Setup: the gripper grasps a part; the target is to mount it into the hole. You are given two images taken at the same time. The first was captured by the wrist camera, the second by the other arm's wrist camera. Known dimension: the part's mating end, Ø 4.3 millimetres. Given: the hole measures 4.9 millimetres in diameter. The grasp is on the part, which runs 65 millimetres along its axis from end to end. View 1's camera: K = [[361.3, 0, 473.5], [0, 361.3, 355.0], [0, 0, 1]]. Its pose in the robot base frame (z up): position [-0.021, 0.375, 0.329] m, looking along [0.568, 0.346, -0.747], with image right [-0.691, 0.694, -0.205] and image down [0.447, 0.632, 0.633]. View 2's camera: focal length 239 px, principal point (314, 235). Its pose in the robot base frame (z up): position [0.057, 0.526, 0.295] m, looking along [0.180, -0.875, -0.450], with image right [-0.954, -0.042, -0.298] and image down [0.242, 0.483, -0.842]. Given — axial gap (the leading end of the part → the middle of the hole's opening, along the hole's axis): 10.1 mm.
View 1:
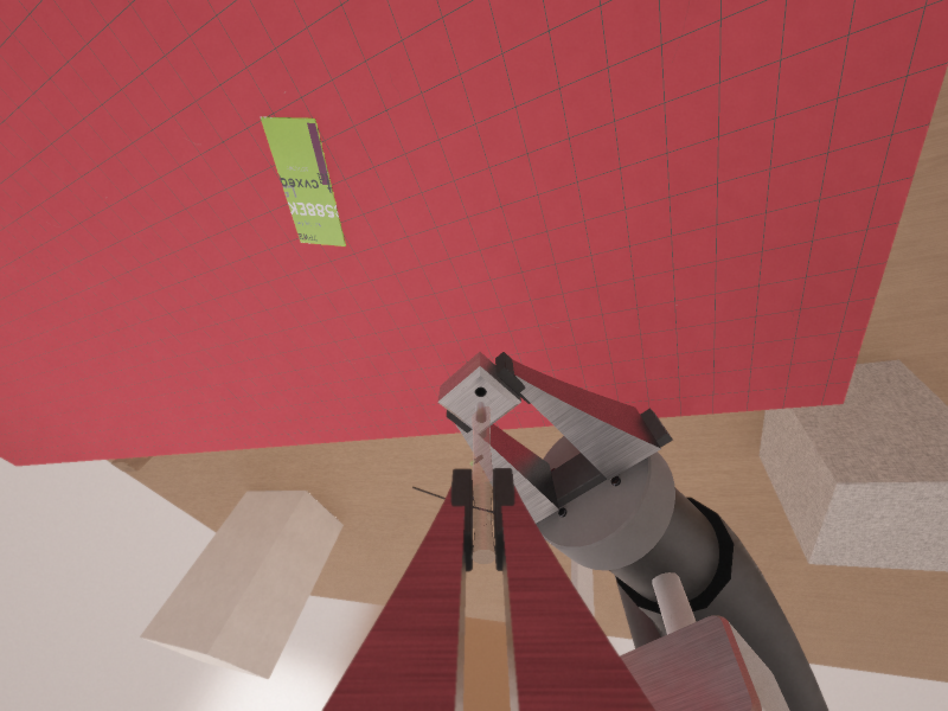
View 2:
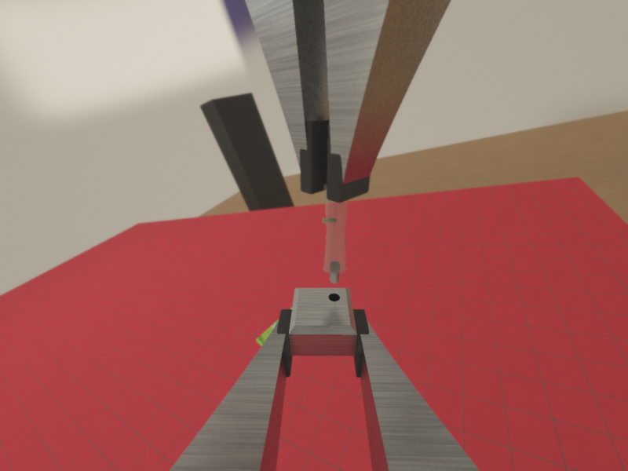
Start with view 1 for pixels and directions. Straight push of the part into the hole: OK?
Yes. It's lined up and straight, so push it straight in.

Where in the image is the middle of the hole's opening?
(480, 392)

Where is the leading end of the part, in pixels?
(481, 405)

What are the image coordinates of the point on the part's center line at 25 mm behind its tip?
(481, 448)

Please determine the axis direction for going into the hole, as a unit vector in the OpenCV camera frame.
[0.01, -0.49, 0.87]

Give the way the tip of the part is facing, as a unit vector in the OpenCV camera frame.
[0.01, -0.49, 0.87]

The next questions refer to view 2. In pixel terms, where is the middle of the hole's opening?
(334, 297)

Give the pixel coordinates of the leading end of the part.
(334, 279)

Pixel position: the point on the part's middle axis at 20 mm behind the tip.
(335, 240)

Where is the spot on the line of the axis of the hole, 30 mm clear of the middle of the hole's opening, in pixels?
(335, 241)

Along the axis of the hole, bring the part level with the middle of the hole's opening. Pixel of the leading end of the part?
(334, 297)

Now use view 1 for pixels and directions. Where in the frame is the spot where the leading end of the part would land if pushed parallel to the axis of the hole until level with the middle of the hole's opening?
(480, 391)

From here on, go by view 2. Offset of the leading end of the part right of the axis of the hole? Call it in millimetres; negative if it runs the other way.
0

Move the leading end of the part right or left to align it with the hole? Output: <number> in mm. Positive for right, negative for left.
0

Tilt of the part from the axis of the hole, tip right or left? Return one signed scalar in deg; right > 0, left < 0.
0
